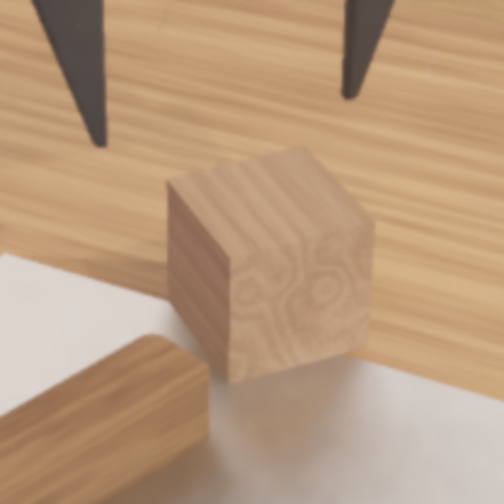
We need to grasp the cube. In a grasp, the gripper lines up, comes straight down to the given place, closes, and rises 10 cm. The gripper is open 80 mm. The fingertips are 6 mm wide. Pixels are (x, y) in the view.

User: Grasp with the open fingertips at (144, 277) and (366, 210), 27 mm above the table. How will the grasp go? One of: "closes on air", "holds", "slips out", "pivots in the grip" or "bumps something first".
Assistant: holds
